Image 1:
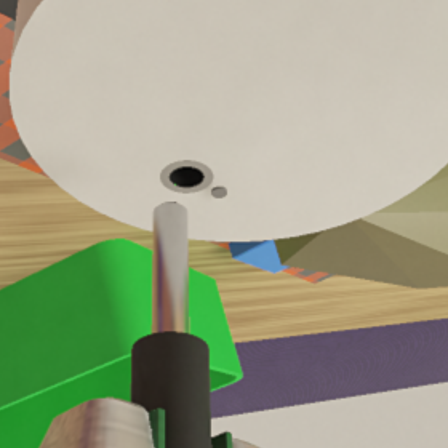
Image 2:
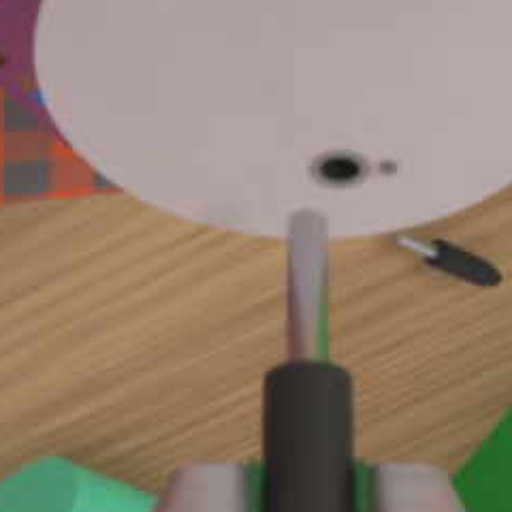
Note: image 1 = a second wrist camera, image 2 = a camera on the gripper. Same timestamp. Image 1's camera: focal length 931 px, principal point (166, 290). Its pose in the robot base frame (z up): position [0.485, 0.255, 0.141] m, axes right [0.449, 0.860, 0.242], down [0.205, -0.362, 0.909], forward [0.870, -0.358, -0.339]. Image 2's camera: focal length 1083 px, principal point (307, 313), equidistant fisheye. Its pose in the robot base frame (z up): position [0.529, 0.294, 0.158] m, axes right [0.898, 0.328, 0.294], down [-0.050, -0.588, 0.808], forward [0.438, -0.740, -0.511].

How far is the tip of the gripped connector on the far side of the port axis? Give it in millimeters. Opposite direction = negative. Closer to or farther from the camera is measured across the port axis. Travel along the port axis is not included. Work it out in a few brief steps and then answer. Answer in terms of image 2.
Image 2: tip at (307, 216), port at (339, 169)
Image 1: tip at (170, 208), port at (186, 177)
Let g be the gap along the axis, d the offset away from image 2's camera, and s the offset to the right in image 2
s ≈ -3.3 mm
In image 2 it looks 4.6 mm out along the axis: 0.79 g + 0.62 d + 0.01 s = 4.6
In image 1 it looks -1.9 mm across the axis (right is positive): -0.66 d + 0.75 s = -1.9
Solving: g = 6.5 mm, d = -0.9 mm
Answer: -0.9
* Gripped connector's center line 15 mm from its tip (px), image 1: (170, 324)
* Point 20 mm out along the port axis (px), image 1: (188, 323)
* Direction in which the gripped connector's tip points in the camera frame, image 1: [0.00, -0.86, 0.51]
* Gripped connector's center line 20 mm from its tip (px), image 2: (307, 401)
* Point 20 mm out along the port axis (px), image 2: (343, 340)
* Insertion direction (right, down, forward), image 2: [0.00, -0.86, 0.51]
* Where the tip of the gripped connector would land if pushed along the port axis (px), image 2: (307, 164)
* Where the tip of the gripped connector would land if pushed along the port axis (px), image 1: (170, 162)
